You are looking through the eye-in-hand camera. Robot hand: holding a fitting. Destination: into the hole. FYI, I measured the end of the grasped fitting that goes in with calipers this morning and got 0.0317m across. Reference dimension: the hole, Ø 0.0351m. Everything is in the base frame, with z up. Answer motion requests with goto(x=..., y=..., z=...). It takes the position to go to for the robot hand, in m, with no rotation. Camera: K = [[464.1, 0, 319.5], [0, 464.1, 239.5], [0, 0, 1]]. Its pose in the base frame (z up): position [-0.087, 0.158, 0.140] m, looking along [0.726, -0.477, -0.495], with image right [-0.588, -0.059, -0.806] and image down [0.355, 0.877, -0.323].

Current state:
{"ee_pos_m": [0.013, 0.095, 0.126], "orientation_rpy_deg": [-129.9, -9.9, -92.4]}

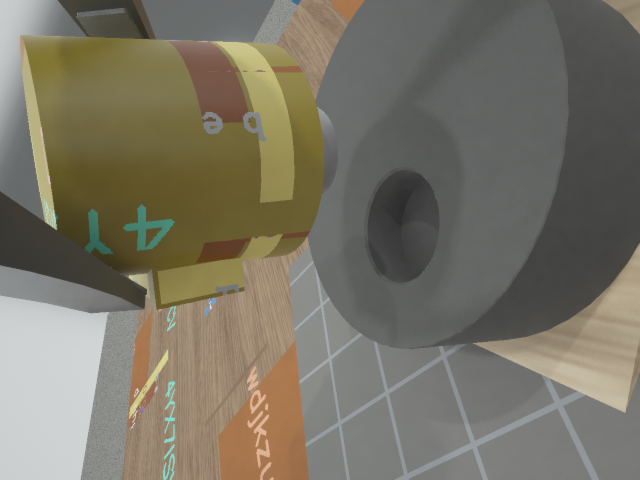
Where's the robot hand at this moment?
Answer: [0.013, 0.095, 0.126]
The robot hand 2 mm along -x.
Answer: goto(x=0.011, y=0.095, z=0.126)
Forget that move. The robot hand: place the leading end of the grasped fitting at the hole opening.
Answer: goto(x=0.016, y=0.104, z=0.091)
